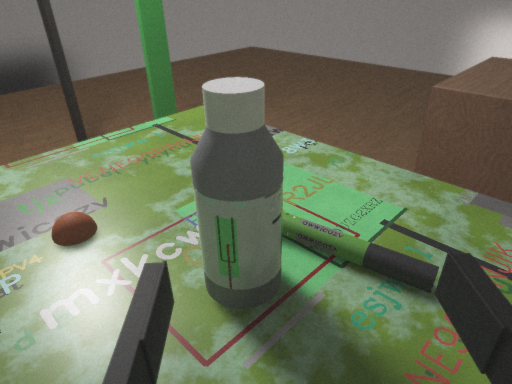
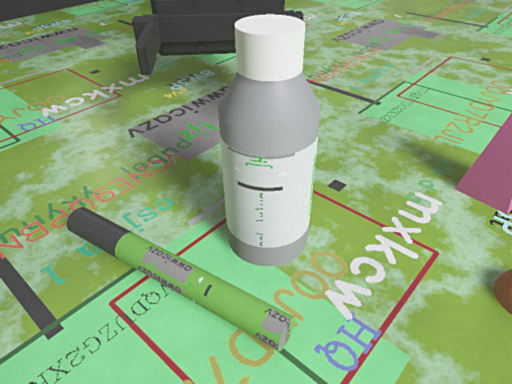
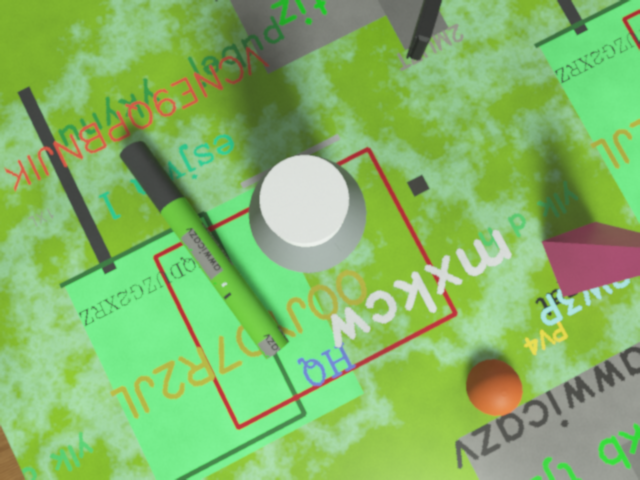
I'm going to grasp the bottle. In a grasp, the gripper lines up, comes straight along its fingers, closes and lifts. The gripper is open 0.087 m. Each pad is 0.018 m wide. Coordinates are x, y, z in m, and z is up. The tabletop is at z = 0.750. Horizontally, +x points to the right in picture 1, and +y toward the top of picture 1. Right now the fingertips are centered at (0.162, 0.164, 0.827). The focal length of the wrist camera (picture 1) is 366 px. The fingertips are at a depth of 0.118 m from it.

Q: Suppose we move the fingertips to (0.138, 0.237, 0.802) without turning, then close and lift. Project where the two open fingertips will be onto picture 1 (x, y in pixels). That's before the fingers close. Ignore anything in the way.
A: (158, 217) and (322, 212)

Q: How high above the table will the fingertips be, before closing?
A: 0.052 m

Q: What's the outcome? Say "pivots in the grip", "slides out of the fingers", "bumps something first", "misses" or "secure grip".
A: secure grip

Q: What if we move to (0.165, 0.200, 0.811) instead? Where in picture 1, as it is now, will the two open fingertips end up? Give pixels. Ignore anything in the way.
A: (199, 248) and (401, 242)

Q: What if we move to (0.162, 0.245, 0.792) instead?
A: (208, 222) and (363, 218)

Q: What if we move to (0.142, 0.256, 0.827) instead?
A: (167, 158) and (329, 153)

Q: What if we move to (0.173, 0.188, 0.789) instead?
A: (218, 306) and (418, 300)

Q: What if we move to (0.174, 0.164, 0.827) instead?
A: (206, 281) and (476, 272)

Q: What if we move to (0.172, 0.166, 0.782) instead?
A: (212, 362) and (434, 355)

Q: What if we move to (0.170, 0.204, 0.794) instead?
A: (215, 270) and (403, 265)
